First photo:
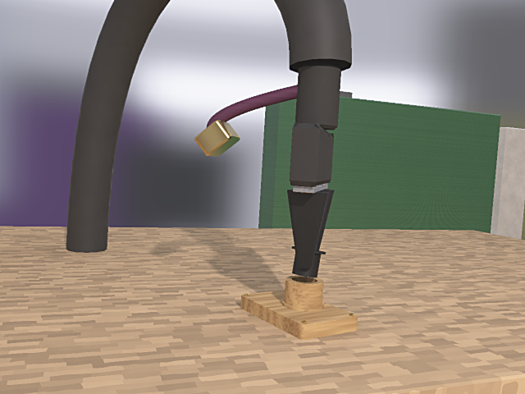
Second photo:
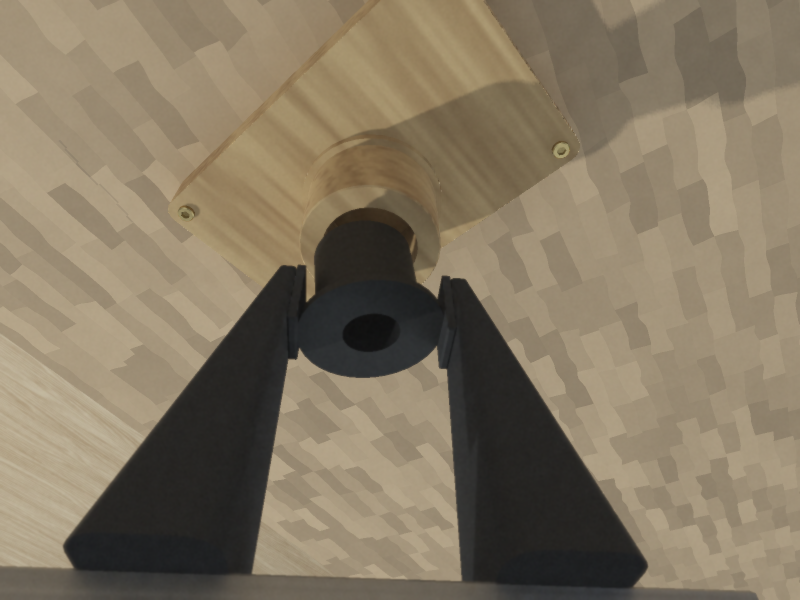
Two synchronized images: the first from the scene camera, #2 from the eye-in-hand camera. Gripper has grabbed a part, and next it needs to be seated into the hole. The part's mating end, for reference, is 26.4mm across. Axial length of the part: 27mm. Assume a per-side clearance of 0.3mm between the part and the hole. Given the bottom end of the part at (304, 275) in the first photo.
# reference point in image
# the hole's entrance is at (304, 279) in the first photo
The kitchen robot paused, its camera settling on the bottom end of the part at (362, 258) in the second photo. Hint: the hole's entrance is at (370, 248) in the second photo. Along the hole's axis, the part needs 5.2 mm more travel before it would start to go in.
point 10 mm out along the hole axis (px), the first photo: (305, 270)
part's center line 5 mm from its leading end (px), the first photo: (305, 270)
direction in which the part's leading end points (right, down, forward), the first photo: [-0.17, 0.98, -0.03]
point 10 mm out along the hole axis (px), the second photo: (368, 270)
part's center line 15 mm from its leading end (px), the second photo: (367, 298)
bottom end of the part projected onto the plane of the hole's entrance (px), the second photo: (363, 248)
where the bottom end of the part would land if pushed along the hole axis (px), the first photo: (304, 280)

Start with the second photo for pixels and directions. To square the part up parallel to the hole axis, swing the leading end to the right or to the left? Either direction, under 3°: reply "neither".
right

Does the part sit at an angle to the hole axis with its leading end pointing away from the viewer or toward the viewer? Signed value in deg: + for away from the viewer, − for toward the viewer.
-5

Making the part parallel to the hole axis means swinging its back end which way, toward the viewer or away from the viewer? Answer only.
toward
